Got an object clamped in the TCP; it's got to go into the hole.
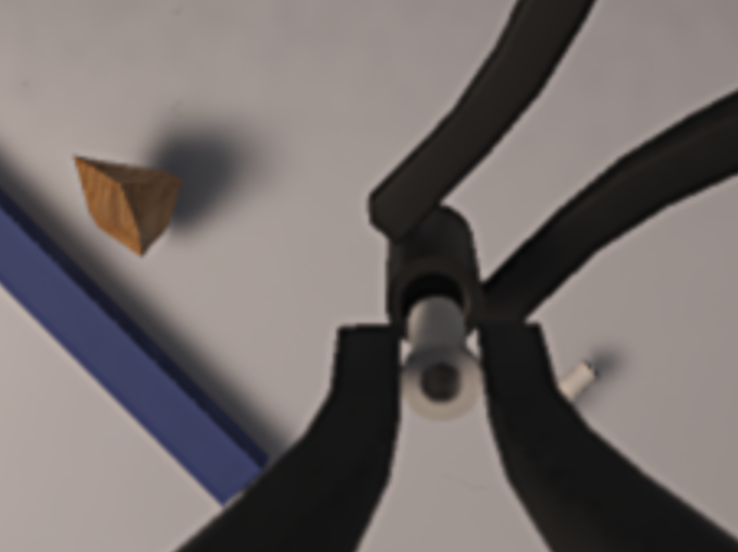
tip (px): x=436, y=322
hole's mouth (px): x=434, y=303
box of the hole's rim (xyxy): [404, 274, 465, 332]
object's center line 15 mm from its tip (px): x=440, y=374
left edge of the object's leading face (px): x=409, y=324
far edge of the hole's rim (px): x=436, y=332
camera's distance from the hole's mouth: 16.3 cm
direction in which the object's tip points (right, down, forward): [-0.03, -0.21, 0.98]
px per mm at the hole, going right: 8.0
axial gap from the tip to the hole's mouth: 7.8 mm
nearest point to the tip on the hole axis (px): x=436, y=327

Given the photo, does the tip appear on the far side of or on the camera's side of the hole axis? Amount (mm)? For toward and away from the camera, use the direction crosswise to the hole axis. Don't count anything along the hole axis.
camera's side, 0.5 mm

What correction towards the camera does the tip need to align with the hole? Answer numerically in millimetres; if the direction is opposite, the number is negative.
-0.5

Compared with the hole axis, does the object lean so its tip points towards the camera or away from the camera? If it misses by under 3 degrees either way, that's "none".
none
